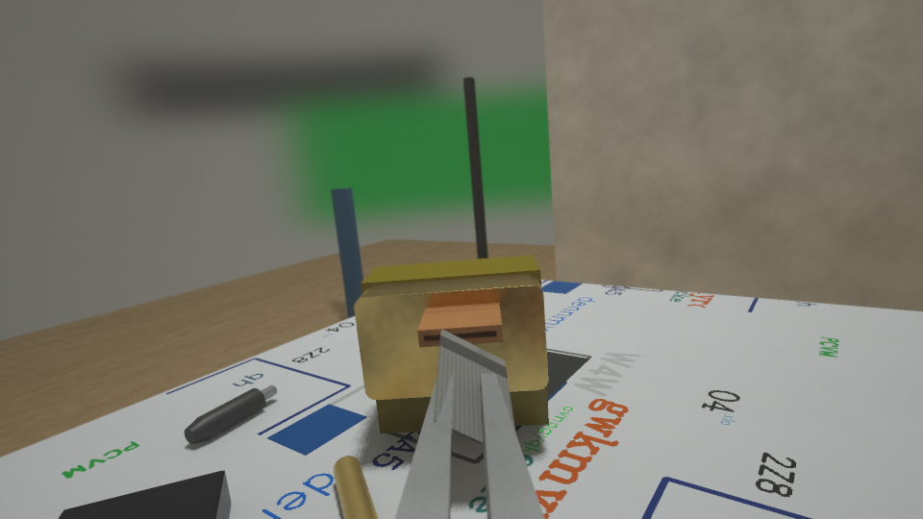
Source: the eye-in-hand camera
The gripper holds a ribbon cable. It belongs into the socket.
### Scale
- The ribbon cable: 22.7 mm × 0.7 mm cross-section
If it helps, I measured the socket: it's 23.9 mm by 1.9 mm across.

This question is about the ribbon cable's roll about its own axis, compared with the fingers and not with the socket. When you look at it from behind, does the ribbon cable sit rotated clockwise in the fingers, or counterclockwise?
clockwise
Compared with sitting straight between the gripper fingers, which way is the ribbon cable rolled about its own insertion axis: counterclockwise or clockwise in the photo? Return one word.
clockwise
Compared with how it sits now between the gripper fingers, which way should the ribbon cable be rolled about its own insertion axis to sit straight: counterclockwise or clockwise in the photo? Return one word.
counterclockwise
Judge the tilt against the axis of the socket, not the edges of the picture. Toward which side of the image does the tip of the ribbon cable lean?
Left
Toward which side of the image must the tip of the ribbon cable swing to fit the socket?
Right
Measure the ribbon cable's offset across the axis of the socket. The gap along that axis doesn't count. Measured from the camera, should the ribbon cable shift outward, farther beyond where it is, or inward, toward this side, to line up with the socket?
Outward
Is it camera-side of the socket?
Yes.
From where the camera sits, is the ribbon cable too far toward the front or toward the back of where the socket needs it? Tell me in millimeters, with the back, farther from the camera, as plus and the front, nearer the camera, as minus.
-0.9 mm
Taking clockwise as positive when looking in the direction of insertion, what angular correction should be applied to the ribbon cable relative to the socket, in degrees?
-34.4°
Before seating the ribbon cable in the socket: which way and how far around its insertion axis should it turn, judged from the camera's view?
counterclockwise 34.4°
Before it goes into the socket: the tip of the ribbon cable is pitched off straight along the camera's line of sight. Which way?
Toward the lens
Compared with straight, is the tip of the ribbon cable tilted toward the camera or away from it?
The tip is tilted 7.5° toward the camera.
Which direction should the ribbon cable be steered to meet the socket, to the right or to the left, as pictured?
It should be steered to the left.
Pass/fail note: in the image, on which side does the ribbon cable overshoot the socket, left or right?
Right
